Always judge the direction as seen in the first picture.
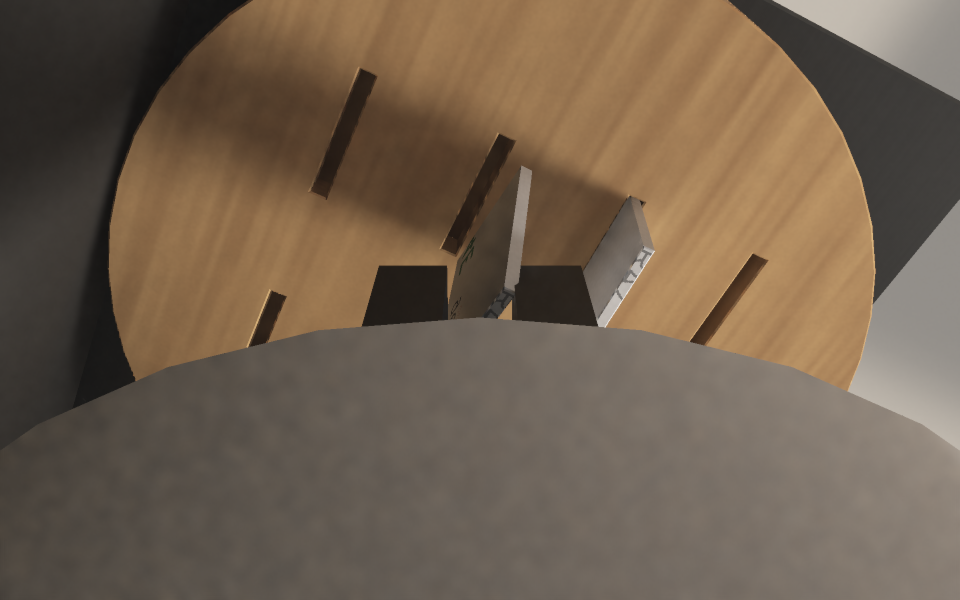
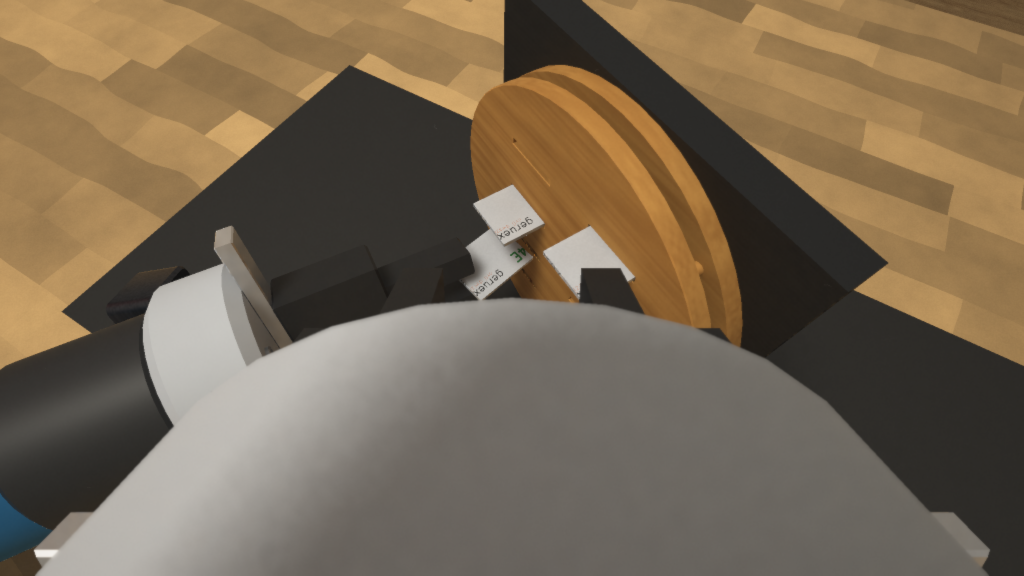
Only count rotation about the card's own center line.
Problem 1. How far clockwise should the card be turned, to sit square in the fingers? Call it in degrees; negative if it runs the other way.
-28
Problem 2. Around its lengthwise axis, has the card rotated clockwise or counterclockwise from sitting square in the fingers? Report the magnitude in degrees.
clockwise, 28°
